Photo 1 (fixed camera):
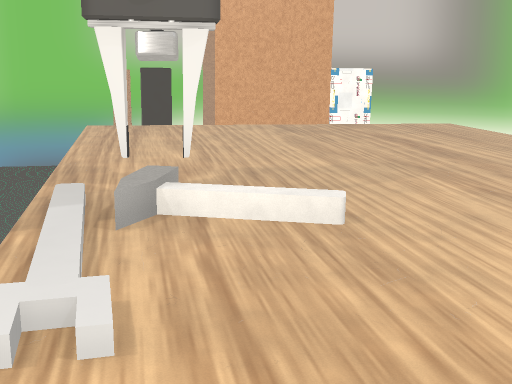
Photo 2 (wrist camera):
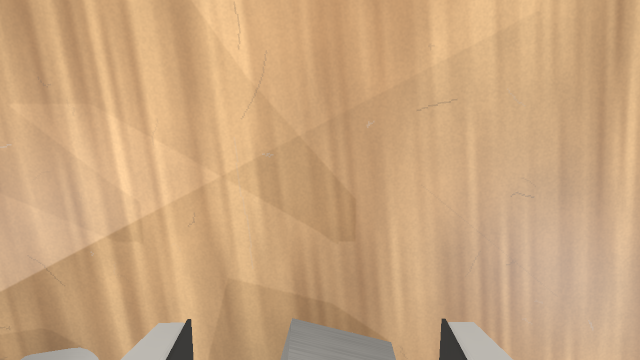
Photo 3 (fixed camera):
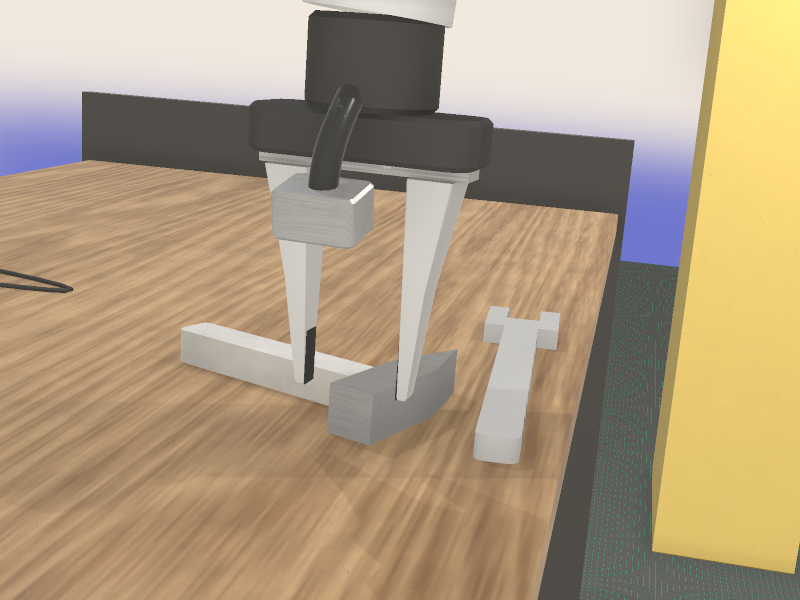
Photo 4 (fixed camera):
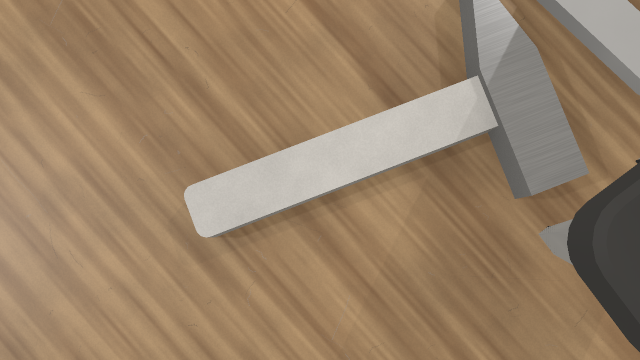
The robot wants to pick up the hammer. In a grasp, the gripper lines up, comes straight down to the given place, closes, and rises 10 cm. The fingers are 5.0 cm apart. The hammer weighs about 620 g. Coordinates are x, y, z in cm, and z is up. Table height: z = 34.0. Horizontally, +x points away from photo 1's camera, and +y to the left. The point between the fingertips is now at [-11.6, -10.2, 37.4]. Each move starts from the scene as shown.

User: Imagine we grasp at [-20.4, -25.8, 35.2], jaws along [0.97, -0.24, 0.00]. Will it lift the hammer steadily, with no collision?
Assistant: No.

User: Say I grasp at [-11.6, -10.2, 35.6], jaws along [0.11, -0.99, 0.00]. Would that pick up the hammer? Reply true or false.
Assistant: false
